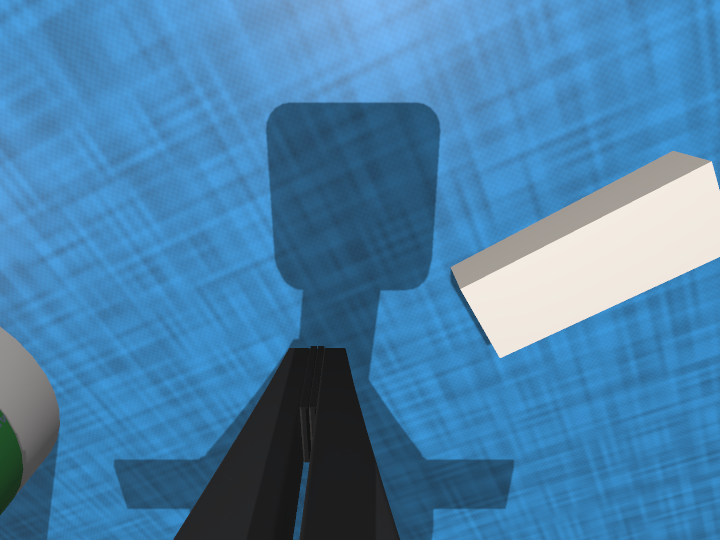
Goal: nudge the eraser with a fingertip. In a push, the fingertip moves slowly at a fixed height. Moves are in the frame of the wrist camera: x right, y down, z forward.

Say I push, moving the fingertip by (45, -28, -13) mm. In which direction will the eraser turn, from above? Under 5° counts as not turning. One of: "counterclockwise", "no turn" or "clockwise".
clockwise

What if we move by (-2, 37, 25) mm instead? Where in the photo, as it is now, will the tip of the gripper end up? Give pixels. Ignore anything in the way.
(319, 476)
